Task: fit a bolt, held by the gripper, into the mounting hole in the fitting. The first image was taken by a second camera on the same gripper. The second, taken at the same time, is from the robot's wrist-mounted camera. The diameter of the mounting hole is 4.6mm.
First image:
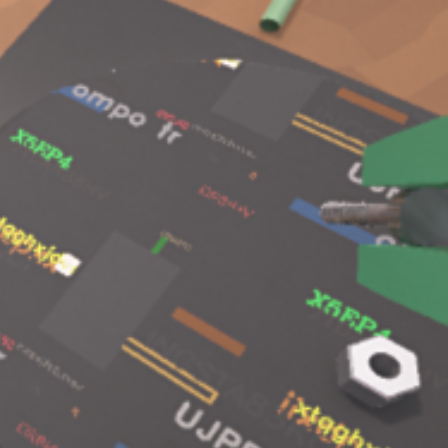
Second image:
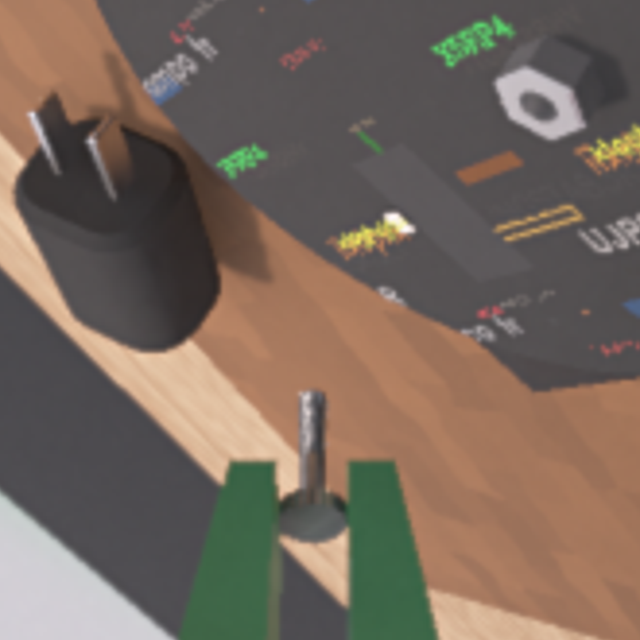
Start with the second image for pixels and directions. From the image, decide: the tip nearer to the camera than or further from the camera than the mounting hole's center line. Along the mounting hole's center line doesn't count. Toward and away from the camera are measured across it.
further
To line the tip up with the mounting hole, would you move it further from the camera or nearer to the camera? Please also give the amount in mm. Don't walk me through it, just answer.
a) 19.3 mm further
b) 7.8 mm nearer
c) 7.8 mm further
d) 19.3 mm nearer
d
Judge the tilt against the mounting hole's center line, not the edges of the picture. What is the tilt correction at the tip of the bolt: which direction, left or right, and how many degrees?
Right, 25°
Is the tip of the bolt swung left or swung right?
It's swung left.
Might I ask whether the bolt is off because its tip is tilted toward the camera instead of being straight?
No
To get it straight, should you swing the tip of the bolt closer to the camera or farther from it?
closer
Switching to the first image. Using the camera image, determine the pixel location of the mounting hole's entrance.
(384, 365)
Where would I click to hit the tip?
(329, 213)
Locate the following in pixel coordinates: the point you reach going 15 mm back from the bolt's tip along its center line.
(420, 216)
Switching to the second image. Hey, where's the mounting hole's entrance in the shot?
(538, 107)
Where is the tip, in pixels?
(313, 397)
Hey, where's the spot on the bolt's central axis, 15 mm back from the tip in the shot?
(312, 514)
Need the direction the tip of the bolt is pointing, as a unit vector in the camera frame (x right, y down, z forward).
[-0.02, -0.71, 0.70]
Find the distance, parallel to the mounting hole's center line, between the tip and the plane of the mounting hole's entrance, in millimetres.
34.0 mm
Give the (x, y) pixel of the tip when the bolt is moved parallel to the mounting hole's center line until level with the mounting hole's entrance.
(458, 168)
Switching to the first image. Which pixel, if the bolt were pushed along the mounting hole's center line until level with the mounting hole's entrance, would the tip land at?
(251, 311)
